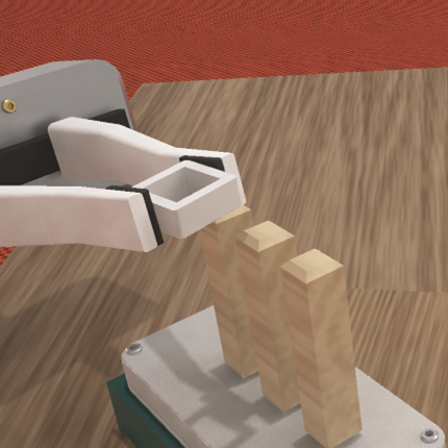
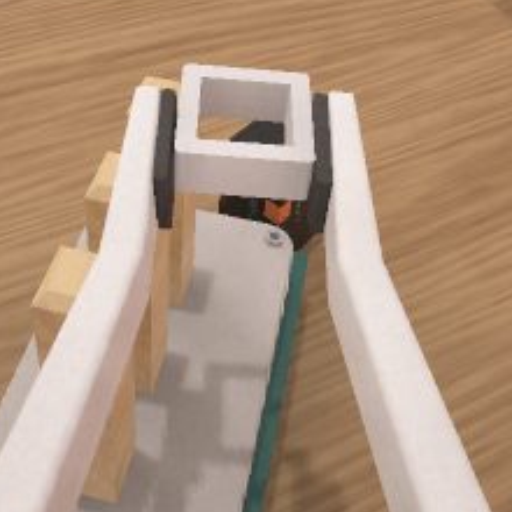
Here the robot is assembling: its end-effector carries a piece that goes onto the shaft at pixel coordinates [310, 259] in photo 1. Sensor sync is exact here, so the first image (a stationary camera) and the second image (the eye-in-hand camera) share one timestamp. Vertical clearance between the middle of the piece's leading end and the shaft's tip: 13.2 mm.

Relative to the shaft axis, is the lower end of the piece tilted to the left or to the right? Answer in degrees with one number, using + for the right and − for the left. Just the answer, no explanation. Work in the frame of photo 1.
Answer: 2
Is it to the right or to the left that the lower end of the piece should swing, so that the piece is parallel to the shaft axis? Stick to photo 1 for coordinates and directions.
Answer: left
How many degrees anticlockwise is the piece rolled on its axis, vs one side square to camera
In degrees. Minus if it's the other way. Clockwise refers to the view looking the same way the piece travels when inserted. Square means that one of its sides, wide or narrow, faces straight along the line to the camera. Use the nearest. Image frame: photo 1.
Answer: 34
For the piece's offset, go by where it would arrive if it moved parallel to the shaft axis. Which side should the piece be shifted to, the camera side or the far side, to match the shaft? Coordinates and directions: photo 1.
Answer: The camera side, 14 mm.
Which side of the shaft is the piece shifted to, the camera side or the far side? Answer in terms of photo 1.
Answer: The far side, 14 mm.
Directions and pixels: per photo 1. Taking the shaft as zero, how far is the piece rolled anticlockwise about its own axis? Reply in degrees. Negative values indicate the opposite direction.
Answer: 11
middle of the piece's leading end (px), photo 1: (187, 212)
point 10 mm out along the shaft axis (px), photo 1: (306, 227)
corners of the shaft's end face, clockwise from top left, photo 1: (289, 260), (314, 248), (332, 259), (307, 271)
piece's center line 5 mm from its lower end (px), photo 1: (183, 196)
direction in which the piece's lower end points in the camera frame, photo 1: [0.08, 0.88, 0.47]
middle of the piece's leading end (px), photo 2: (240, 149)
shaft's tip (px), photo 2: (164, 92)
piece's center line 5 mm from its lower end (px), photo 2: (243, 127)
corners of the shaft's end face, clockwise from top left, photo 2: (150, 76), (189, 83), (178, 109), (138, 101)
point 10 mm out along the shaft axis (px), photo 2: (164, 53)
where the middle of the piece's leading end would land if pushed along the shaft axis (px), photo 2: (236, 204)
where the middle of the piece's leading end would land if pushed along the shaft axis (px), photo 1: (195, 254)
